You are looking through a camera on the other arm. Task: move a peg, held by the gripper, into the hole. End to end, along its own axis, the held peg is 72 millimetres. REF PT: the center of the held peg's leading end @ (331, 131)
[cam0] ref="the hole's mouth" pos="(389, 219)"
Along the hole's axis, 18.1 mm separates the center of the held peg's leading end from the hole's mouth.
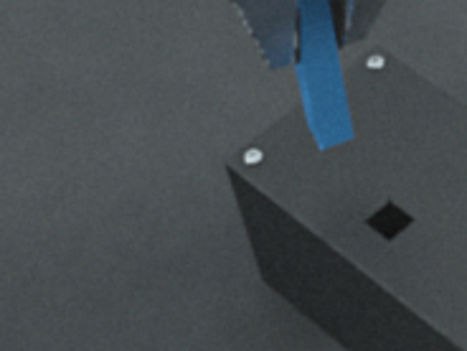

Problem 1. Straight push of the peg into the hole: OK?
No. Roll the peg 22° anticlockwise, as seen from its top. Move the peg 10.0 mm to the right and 14.9 mm toward the viewer. Then slide it straight in.

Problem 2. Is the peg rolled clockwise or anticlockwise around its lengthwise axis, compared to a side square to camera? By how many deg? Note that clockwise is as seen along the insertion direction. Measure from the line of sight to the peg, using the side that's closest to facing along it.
13° anticlockwise
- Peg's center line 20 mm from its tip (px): (318, 73)
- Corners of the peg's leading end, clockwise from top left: (308, 125), (340, 114), (353, 138), (321, 149)
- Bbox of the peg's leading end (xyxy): [308, 114, 353, 149]
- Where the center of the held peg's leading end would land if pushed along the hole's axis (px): (341, 179)
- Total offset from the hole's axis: 18.0 mm
